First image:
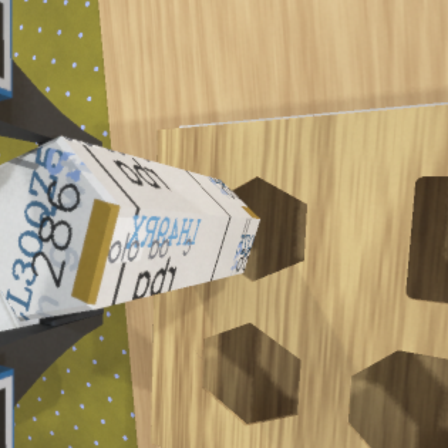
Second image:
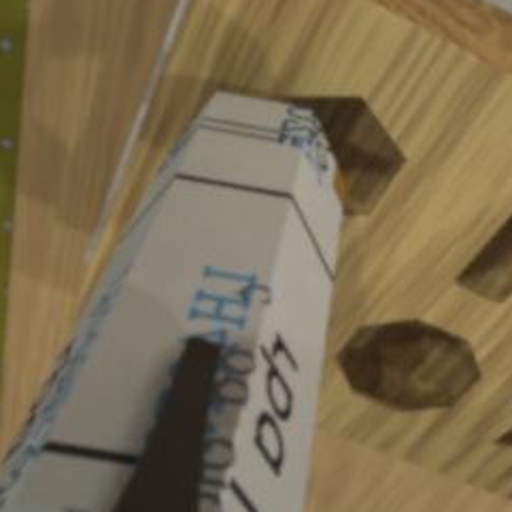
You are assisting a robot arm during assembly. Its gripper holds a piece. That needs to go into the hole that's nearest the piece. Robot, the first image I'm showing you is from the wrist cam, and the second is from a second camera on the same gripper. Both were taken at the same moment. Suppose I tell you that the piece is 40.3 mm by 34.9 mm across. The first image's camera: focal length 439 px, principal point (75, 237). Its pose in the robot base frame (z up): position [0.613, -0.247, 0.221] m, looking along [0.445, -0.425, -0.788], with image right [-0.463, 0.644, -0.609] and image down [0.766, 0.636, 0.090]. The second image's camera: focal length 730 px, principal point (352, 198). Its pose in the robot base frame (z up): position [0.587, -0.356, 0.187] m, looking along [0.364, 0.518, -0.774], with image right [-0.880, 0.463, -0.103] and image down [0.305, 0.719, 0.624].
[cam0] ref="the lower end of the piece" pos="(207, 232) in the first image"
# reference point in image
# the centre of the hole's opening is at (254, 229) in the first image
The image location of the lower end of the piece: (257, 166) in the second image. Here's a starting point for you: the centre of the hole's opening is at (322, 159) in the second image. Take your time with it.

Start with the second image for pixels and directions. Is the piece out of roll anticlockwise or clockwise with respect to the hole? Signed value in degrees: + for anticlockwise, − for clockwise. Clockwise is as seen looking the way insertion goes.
-13

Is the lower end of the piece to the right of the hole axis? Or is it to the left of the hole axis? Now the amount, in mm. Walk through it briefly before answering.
Leading end at (257, 166), hole at (322, 159)
Gap along the axis ≈ 11.7 mm
Pushed straight in, it lands at (267, 137)
Its miss has a component of 59.3 px to the left
Scale that way ≈ 4.21 px/mm
Offset = 59.3 / 4.21 = 14.1 mm
Answer: 14.1 mm left

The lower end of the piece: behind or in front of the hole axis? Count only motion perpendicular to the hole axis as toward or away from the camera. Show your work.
The second image: leading end at (257, 166), hole at (322, 159)
The first image: leading end at (207, 232), hole at (254, 229)
Let g be the gap along the axis, d the offset away from the second image's camera, and s the offset to the right in the second image
s ≈ -14.1 mm
In the second image it looks 4.8 mm out along the axis: 0.6 g + 0.8 d + 0.05 s = 4.8
In the first image it looks -3.7 mm across the axis (down is positive): 0.99 d + 0.14 s = -3.7
Solving: g = 11.5 mm, d = -1.7 mm
Answer: in front

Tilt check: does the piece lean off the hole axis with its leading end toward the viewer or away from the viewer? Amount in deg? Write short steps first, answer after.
Leading end at (257, 166)
50 mm back along its center line: (206, 323)
If it were straight, that would be at (197, 337)
The difference has a component of 14.6 px toward the viewer
At about 3.72 px/mm, that's 14.6 / 3.72 = 3.9 mm
Its tail end leans asin(3.9 / 50) = 4° that way, so its leading end points away from the viewer
Answer: 4° away

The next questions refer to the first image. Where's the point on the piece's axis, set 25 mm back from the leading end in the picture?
(179, 232)

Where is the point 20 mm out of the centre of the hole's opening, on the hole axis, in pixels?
(238, 234)

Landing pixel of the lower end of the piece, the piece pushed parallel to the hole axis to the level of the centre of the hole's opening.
(217, 230)

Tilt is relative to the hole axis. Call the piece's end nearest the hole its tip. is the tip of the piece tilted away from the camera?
yes

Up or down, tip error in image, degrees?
Down 4°
